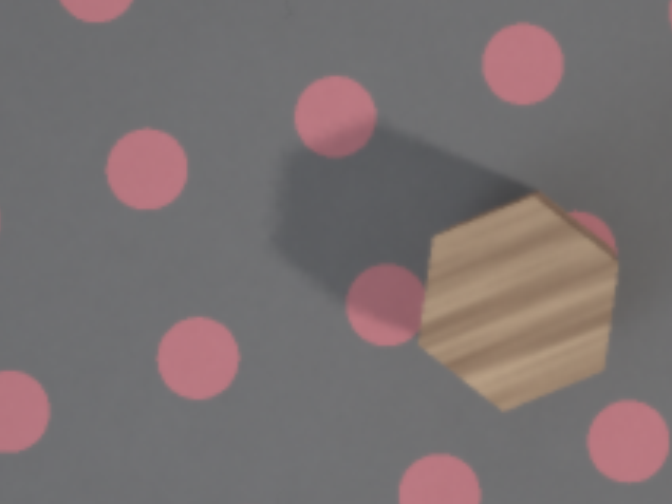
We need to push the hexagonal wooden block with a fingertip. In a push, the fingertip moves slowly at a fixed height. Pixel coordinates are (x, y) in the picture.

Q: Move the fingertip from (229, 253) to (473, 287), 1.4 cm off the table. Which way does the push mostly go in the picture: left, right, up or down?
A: right

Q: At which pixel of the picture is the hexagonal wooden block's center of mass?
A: (522, 292)

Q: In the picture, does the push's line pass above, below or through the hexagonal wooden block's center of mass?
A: Through it

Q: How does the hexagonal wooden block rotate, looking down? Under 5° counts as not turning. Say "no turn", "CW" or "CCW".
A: no turn
